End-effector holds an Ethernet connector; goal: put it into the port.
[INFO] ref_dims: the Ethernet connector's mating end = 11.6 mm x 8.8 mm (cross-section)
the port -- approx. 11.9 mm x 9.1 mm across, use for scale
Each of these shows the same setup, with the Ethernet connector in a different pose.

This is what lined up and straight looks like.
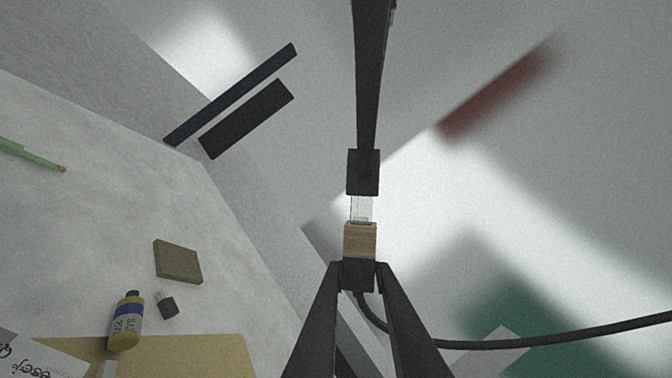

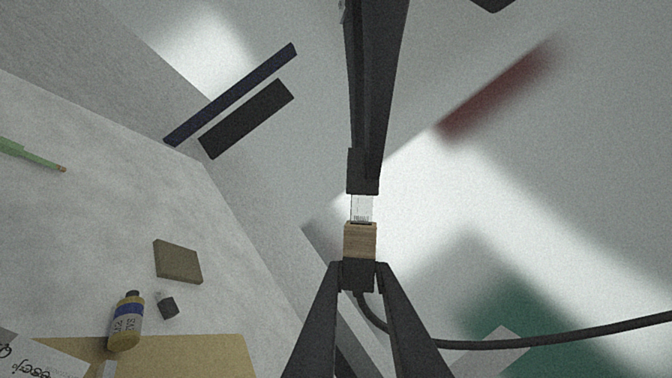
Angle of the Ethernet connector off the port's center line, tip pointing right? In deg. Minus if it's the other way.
0.0

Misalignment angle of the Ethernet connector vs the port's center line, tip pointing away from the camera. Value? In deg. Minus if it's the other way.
0.3

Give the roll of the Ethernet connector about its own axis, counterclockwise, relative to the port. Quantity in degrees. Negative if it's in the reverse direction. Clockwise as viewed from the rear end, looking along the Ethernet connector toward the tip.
0.0

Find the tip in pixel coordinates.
(361, 222)

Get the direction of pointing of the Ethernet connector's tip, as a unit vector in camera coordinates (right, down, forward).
[-0.04, 1.00, 0.06]

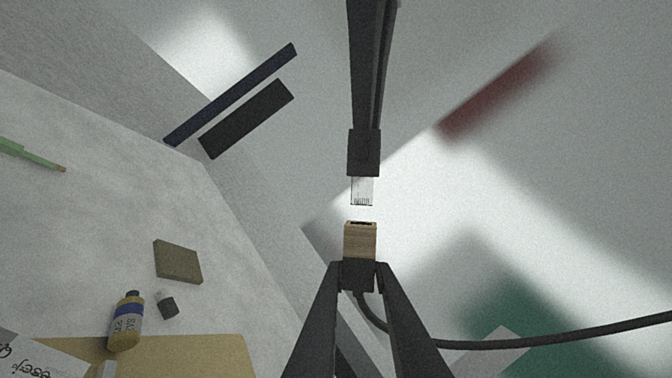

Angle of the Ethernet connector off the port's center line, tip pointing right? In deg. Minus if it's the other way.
0.0

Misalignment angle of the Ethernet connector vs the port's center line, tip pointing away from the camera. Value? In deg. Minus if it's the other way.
-0.1

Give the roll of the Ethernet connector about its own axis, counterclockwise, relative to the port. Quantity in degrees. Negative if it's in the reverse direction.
0.0

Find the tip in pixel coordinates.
(361, 204)

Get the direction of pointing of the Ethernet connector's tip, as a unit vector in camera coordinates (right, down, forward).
[-0.04, 1.00, 0.06]

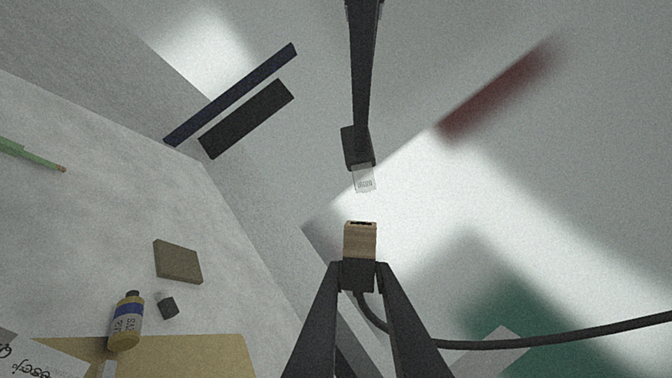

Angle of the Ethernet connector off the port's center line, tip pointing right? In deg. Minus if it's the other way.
12.6

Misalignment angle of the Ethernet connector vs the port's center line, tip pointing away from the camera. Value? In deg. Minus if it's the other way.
-23.1

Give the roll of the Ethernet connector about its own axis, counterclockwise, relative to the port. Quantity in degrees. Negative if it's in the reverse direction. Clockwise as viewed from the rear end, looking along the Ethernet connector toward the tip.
-1.7

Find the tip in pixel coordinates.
(366, 189)

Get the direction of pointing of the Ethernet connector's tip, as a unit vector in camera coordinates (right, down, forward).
[0.14, 0.93, -0.35]

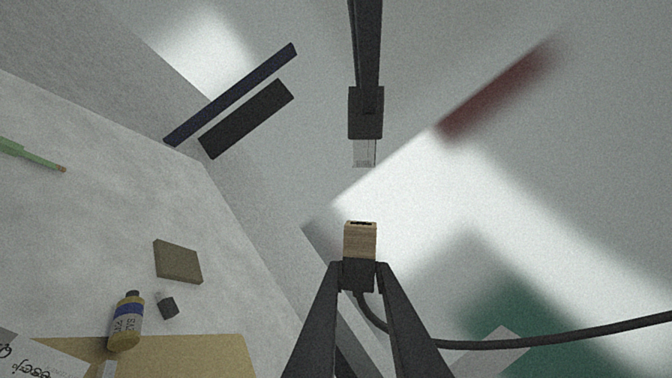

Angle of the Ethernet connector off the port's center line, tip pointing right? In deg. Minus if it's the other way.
0.8

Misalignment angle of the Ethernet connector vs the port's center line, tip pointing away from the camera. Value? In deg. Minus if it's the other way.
17.8

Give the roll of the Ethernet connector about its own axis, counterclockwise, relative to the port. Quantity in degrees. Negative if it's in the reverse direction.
6.1

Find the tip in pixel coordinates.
(363, 166)

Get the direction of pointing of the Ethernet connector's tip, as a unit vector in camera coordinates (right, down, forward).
[0.01, 0.93, 0.36]
